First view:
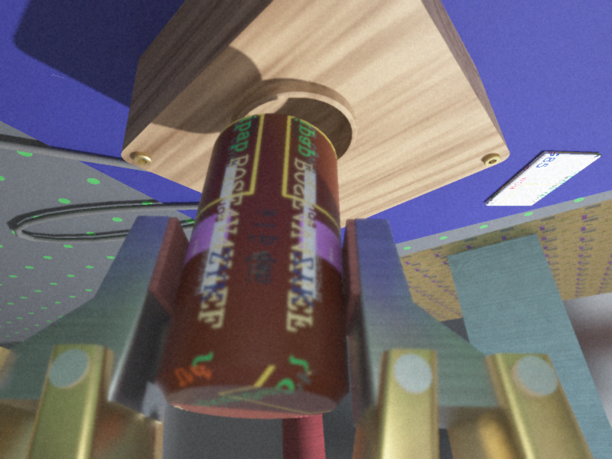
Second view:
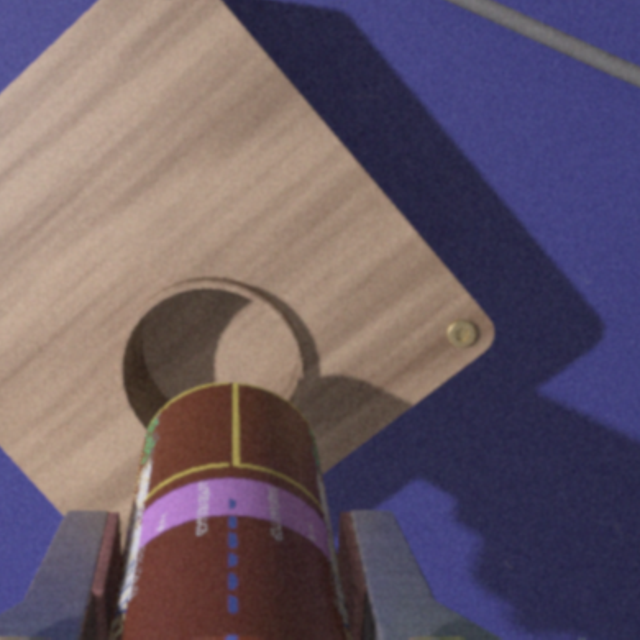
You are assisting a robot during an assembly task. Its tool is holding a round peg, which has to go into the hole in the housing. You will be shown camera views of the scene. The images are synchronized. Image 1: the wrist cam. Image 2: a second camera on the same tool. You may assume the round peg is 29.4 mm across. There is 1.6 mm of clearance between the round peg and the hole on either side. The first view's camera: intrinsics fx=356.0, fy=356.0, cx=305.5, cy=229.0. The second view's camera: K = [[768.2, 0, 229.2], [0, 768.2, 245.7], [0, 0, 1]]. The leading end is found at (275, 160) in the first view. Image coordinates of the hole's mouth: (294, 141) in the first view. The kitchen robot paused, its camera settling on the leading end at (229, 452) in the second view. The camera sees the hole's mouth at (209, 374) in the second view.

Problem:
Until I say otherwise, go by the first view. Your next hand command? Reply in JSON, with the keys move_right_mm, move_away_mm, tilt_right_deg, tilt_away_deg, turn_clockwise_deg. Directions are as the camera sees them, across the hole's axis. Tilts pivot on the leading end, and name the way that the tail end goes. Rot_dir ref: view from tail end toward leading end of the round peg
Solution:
{"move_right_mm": 5.1, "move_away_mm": 9.2, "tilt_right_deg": 5, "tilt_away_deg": 11, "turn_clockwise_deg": 0}
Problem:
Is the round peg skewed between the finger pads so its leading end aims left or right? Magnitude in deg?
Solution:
0°
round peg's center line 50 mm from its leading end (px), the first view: (255, 379)
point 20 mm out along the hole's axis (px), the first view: (298, 203)
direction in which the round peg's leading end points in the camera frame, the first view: [0.01, -0.81, 0.59]
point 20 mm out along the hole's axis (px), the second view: (194, 415)
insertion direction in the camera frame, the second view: [0.09, -0.16, 0.98]
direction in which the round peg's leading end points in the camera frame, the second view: [0.00, -0.34, 0.94]
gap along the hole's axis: 12.8 mm
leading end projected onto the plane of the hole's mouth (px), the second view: (235, 423)
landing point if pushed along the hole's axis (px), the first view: (273, 119)
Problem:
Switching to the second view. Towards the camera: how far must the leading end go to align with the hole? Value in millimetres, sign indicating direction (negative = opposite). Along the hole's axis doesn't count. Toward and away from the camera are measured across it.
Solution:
7.7
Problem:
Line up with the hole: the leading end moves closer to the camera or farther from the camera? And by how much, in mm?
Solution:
closer, 7.7 mm
